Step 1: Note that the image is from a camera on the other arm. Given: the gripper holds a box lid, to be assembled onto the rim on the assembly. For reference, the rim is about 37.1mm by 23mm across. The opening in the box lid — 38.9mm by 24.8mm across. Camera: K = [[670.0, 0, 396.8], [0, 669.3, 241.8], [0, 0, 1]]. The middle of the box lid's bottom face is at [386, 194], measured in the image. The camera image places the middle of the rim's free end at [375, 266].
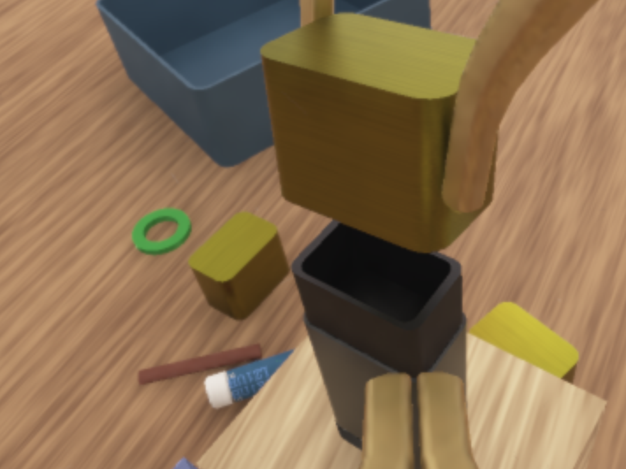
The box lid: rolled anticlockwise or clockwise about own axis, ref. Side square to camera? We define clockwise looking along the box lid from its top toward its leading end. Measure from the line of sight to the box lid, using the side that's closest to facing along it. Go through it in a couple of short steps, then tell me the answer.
Across its leading end, its midline runs from [311, 167] to [471, 224]
Square to the camera, that would run from [289, 197] to [482, 191]
So it's rolled about 35° clockwise
Answer: Clockwise
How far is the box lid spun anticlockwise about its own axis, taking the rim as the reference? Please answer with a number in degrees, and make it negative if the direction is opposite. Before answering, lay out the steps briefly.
Across its leading end, its midline runs from [311, 167] to [471, 224]
Matched to the rim, that would run from [311, 166] to [470, 225]
So it's rolled about 1° anticlockwise
Answer: 1
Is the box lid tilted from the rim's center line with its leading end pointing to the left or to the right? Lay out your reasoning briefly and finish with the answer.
Leading end at [386, 194]
30 mm back along its center line: [381, 61]
If it were straight, that would be at [370, 76]
The difference has a component of 13.7 px to the right
At about 5.38 px/mm, that's 13.7 / 5.38 = 2.5 mm
Its top leans asin(2.5 / 30) = 5° that way, so its leading end points to the left
Answer: Left
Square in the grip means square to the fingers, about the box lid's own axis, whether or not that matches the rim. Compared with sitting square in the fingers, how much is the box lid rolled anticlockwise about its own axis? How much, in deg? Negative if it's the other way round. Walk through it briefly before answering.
Across its leading end, its midline runs from [311, 167] to [471, 224]
Square in the fingers, that would run from [339, 153] to [443, 243]
So it's rolled about 24° anticlockwise
Answer: 24
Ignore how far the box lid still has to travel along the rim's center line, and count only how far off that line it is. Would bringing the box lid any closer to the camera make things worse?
No
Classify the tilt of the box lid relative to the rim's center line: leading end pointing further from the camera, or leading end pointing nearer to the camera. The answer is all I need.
Nearer
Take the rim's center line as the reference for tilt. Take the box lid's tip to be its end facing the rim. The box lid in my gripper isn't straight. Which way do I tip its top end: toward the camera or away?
Toward the camera.
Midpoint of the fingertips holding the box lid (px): [380, 130]
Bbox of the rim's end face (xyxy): [285, 209, 467, 335]
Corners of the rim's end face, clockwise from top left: [342, 209], [467, 264], [414, 335], [285, 268]
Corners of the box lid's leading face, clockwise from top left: [270, 195], [347, 142], [502, 192], [436, 261]
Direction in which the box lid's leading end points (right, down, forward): [0.02, 0.79, 0.61]
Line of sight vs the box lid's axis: 57 deg
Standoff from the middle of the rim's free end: 21.4 mm
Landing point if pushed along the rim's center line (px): [394, 258]
